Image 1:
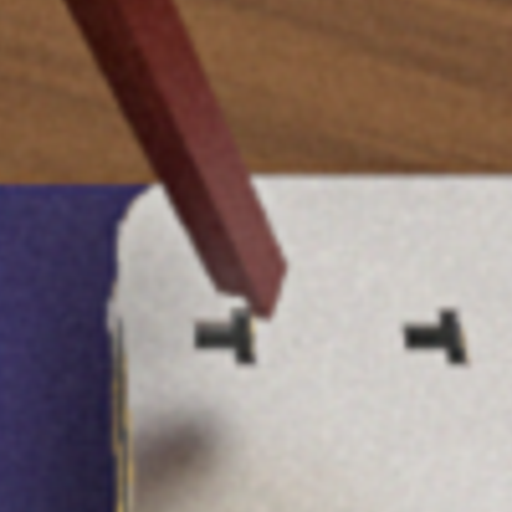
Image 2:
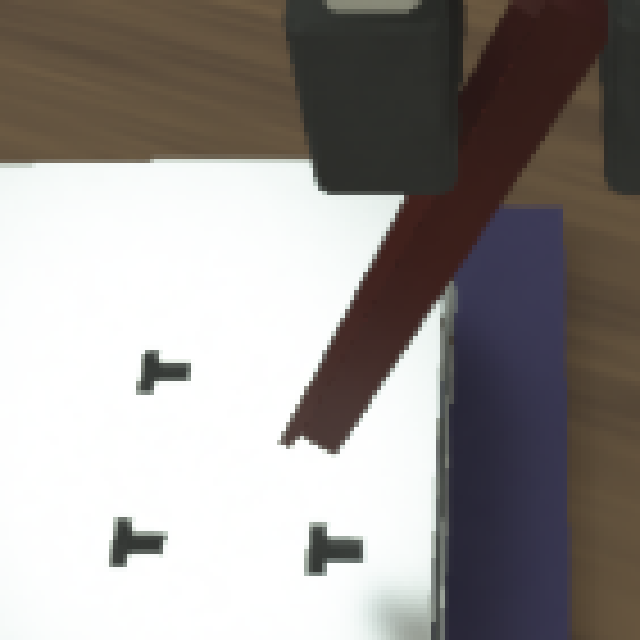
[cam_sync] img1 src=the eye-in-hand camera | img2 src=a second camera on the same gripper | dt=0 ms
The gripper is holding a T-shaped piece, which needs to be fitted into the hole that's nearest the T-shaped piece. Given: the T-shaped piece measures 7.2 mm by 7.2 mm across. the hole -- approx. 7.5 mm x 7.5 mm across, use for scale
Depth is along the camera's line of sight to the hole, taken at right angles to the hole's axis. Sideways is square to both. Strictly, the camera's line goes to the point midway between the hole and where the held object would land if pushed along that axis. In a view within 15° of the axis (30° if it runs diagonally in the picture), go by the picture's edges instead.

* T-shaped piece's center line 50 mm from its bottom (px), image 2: (437, 226)
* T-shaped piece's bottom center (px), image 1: (250, 287)
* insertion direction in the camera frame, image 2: [0.00, 0.58, 0.82]
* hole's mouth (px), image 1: (224, 335)
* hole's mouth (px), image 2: (335, 548)
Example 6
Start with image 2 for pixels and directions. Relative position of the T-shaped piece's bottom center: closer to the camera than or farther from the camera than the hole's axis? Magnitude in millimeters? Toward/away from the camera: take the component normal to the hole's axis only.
farther, 4 mm
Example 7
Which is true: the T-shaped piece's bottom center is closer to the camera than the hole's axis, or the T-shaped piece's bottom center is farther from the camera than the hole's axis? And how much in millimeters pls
farther, 4 mm
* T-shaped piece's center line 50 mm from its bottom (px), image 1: (119, 17)
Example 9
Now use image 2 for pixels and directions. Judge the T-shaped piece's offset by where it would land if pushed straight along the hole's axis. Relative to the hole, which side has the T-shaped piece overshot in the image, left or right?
Right
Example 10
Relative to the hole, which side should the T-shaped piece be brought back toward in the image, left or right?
Left
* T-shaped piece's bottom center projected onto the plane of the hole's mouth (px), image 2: (340, 518)
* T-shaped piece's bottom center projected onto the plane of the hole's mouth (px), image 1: (224, 368)
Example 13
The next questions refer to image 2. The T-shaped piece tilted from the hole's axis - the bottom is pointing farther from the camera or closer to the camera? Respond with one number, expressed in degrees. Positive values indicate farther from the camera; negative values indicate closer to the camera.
12
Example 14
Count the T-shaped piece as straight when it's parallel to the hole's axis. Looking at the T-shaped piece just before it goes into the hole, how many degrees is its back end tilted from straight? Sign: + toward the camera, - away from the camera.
+12°
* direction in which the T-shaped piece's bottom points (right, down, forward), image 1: [0.35, 0.61, 0.71]
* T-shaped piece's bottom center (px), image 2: (315, 434)
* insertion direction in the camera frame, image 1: [0.00, 0.58, 0.81]
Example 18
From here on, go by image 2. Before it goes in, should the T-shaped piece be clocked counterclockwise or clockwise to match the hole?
counterclockwise
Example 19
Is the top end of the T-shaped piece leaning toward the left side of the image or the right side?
Right side
